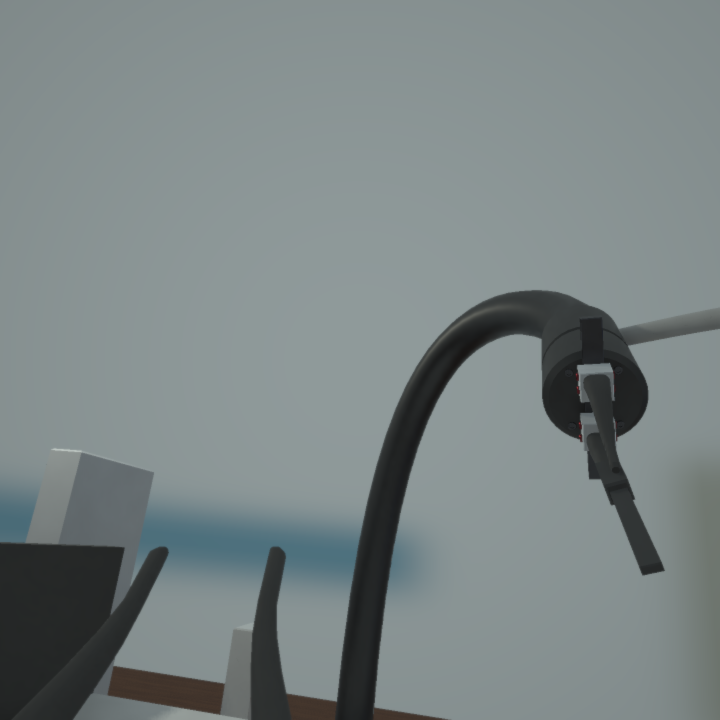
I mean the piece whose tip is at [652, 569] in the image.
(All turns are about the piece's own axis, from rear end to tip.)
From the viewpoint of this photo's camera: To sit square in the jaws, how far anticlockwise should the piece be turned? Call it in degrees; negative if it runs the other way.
-15.5
